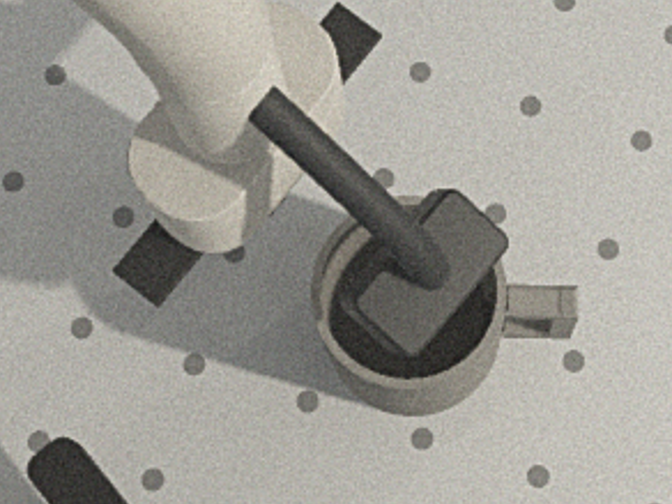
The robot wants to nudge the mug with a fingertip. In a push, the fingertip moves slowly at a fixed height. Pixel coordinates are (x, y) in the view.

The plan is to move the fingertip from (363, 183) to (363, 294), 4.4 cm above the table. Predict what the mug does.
It slides, and turns counterclockwise by about 40° (seen from above).

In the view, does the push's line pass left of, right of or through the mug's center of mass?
Left of it
